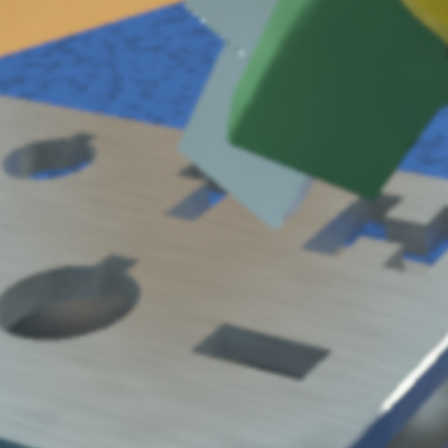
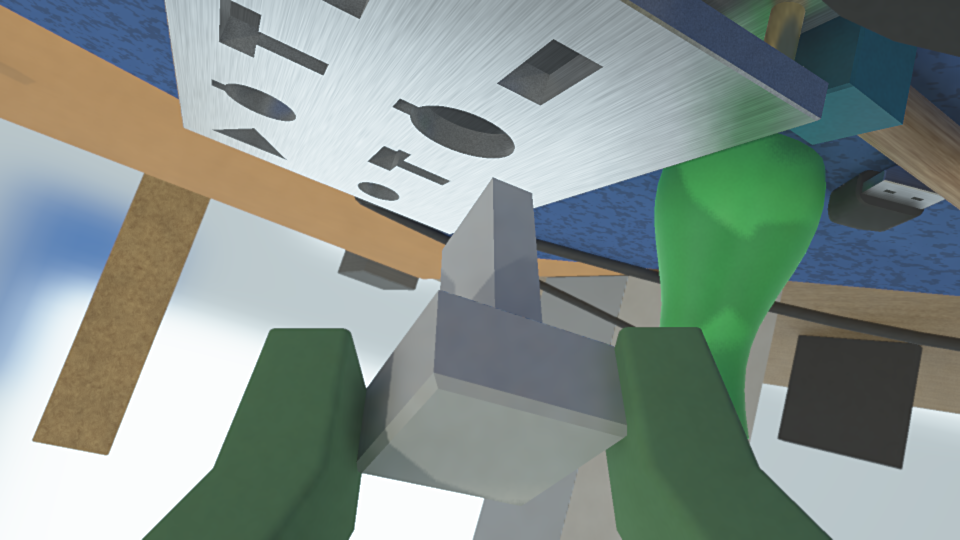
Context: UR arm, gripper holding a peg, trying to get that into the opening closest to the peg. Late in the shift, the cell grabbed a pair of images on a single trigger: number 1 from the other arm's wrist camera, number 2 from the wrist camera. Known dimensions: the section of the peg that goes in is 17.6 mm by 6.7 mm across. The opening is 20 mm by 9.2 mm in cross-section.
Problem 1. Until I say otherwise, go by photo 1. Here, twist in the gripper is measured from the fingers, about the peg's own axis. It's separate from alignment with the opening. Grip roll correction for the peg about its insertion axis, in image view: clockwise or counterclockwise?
counterclockwise

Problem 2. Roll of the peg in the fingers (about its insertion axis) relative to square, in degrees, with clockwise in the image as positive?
28°

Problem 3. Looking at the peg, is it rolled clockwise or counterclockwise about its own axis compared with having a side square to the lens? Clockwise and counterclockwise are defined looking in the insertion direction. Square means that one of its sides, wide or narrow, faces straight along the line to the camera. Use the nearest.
Clockwise

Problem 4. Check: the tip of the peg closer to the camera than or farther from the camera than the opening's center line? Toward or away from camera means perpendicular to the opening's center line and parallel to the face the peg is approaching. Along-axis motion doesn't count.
Farther

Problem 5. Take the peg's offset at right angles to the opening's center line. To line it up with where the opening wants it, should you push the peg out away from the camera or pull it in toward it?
Pull in

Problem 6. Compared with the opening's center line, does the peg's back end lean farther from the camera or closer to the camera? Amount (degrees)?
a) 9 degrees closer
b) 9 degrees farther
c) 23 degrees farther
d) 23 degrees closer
d

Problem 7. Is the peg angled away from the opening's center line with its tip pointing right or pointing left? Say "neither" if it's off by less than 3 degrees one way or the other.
Left

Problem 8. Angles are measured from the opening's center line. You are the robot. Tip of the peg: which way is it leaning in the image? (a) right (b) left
b
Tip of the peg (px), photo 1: x=237, y=180
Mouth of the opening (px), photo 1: x=261, y=351
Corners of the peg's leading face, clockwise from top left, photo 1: x=175, y=150, x=201, y=129, x=298, y=210, x=273, y=232
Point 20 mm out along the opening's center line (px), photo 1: x=243, y=230
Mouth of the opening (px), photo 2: x=546, y=75
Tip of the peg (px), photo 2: x=485, y=221
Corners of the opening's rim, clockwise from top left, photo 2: x=496, y=83, x=553, y=38, x=603, y=66, x=540, y=105
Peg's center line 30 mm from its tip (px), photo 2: x=485, y=387
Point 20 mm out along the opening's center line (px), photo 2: x=512, y=187
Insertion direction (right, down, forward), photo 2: [0.29, -0.94, 0.18]
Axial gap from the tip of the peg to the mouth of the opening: 26 mm
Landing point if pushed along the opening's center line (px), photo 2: x=530, y=73
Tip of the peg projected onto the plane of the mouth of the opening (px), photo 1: x=260, y=342
